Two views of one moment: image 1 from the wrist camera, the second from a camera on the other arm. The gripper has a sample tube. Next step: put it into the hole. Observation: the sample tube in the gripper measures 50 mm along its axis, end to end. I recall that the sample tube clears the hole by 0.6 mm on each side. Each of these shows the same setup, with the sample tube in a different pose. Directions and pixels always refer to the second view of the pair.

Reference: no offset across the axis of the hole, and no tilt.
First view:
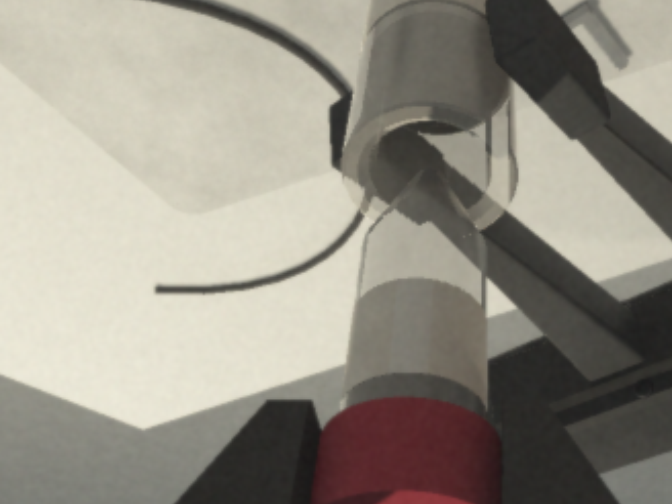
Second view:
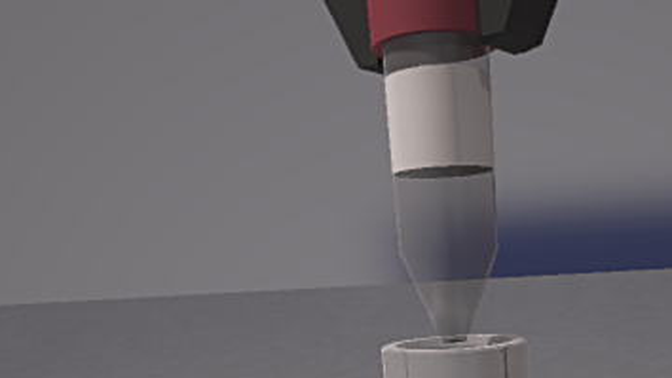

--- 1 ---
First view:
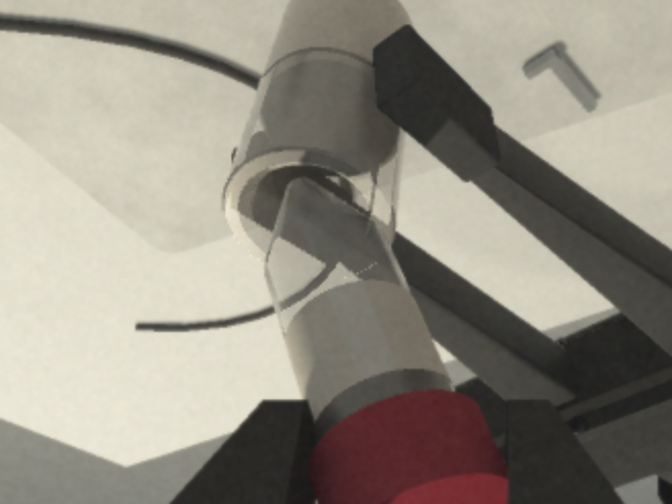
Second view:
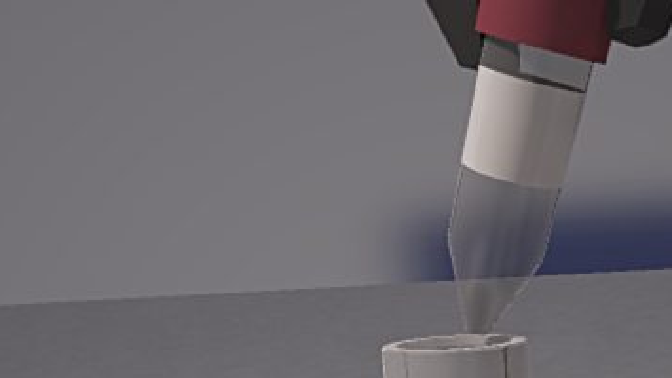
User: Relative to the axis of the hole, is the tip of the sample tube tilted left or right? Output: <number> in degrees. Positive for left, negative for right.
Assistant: 15
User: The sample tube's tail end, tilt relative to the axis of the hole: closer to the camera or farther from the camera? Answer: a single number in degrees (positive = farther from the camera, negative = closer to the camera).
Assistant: -16
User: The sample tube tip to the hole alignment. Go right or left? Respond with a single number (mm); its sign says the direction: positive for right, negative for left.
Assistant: -4
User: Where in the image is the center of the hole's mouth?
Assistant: (454, 342)

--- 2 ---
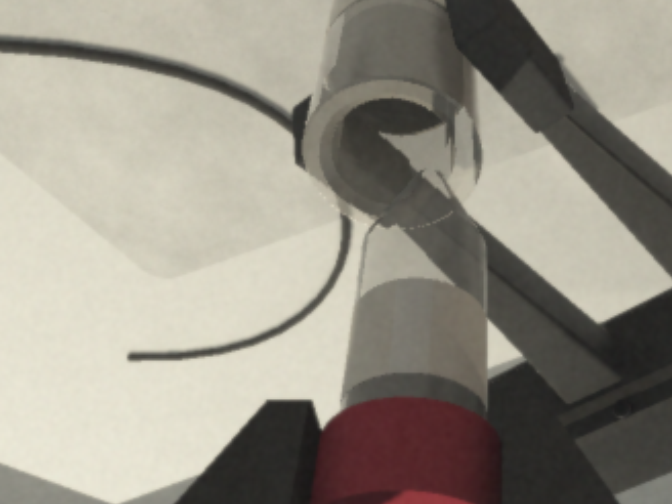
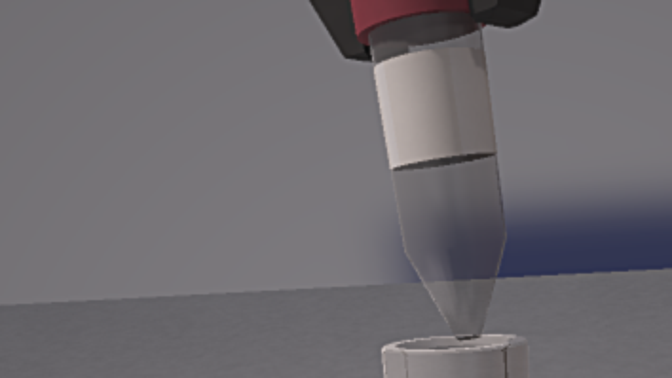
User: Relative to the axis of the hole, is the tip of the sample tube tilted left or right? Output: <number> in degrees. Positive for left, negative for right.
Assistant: -5
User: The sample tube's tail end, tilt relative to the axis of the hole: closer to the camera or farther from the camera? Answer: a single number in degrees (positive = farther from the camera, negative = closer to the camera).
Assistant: -3
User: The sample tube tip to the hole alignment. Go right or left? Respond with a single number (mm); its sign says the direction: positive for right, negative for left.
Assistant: -2
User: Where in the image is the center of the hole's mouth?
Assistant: (454, 342)

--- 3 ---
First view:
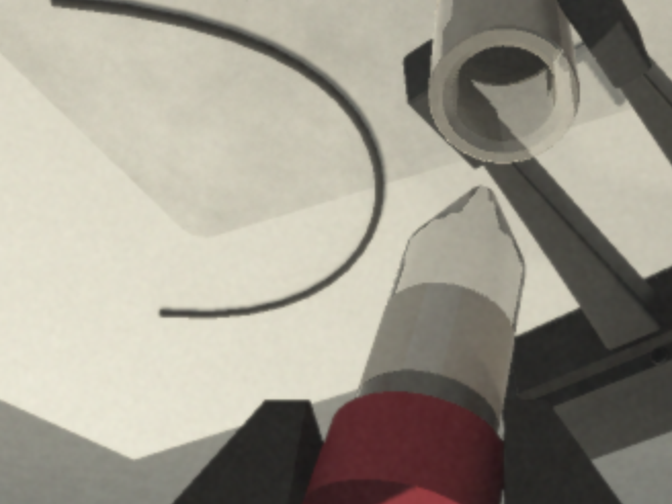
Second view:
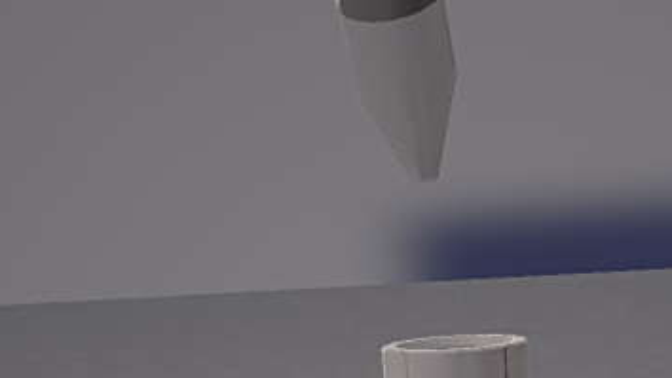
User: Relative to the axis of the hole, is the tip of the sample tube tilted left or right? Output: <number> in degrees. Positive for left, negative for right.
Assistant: -7
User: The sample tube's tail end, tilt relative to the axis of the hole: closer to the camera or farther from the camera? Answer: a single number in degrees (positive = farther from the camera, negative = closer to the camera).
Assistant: 5
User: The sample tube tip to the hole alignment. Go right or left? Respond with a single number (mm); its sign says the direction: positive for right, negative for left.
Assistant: 3
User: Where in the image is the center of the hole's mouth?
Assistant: (454, 342)

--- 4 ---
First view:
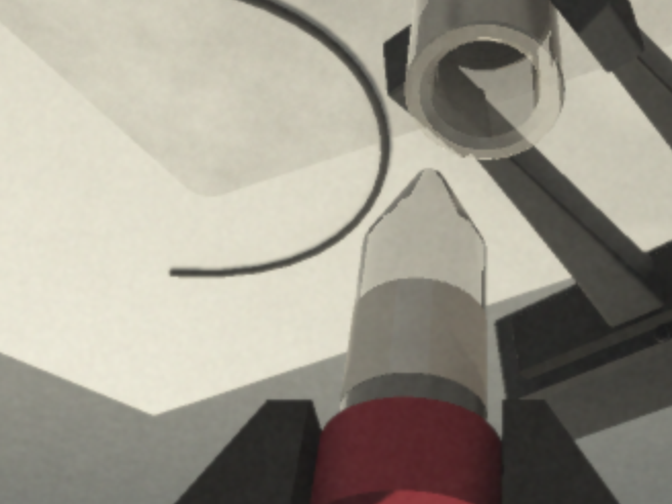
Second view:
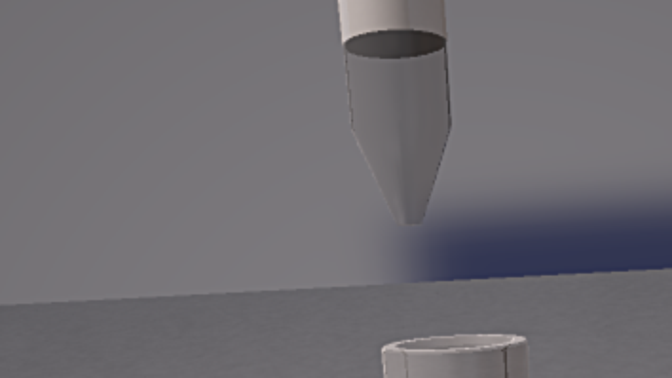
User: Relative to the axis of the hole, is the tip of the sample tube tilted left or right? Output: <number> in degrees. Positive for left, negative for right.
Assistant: 0
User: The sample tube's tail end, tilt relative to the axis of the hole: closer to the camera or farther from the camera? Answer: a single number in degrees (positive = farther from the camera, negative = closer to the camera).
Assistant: 0
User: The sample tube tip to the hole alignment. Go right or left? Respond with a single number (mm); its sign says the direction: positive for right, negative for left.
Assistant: 6
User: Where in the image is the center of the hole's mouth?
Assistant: (454, 342)
